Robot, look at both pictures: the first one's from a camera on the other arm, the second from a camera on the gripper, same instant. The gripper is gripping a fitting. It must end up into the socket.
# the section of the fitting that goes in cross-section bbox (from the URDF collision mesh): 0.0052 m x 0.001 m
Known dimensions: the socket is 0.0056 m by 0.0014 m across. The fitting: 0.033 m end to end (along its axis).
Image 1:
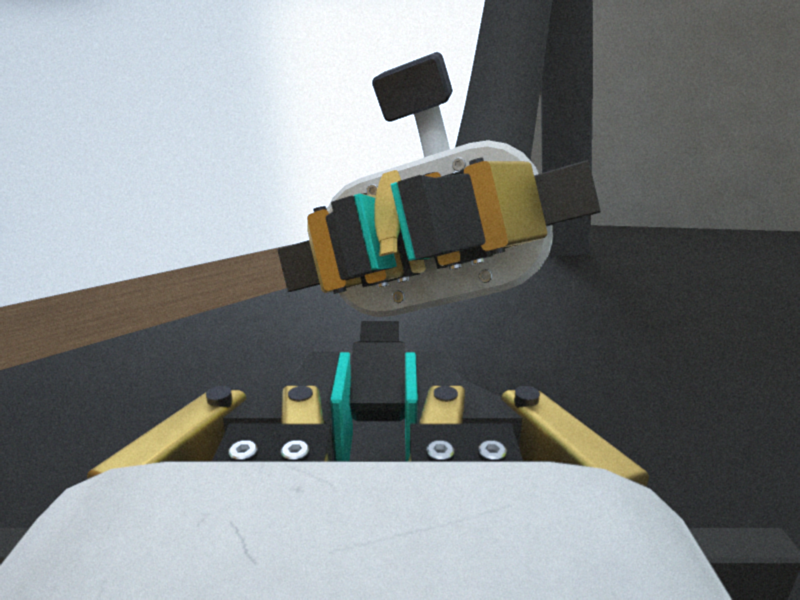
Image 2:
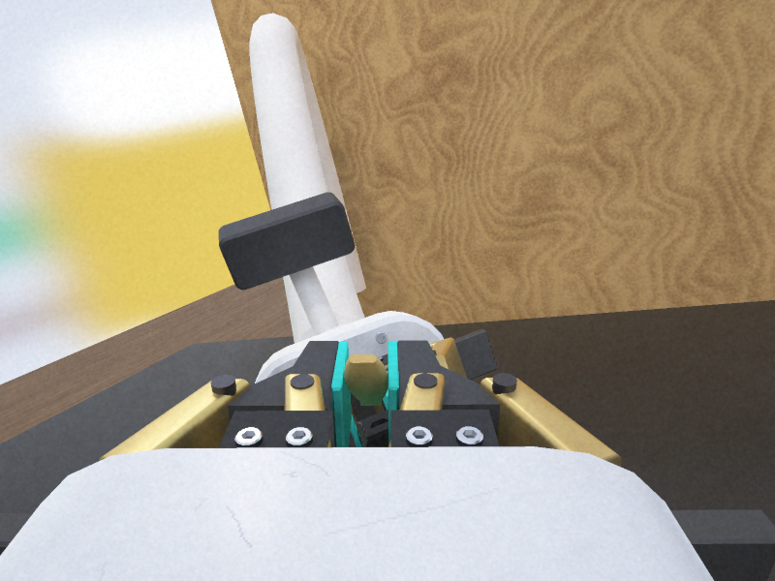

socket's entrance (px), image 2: (378, 422)
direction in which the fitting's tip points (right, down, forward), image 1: [-0.01, 0.81, -0.58]
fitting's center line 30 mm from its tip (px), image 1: (389, 179)
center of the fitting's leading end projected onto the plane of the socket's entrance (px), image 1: (386, 327)

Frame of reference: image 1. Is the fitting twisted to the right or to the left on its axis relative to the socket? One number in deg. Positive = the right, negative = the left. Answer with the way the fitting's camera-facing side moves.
-21.6
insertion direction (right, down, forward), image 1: [0.00, 0.80, -0.60]
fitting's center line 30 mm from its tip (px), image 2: (363, 363)
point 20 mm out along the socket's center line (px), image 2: (377, 405)

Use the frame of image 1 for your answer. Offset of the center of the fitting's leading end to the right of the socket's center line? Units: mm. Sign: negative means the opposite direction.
1

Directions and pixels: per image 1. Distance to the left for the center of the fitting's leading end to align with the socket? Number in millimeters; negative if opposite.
1

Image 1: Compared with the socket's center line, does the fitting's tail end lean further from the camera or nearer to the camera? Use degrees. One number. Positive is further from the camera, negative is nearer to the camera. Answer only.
-1.1

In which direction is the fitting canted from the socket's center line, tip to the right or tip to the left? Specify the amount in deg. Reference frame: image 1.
left, 0.7°
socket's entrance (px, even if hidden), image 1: (380, 326)
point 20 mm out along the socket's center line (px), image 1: (381, 265)
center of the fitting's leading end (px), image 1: (387, 253)
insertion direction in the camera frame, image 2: [0.01, 0.44, 0.90]
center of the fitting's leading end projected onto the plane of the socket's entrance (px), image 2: (374, 425)
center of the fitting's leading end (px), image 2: (371, 403)

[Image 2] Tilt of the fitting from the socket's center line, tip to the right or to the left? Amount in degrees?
right, 1.1°
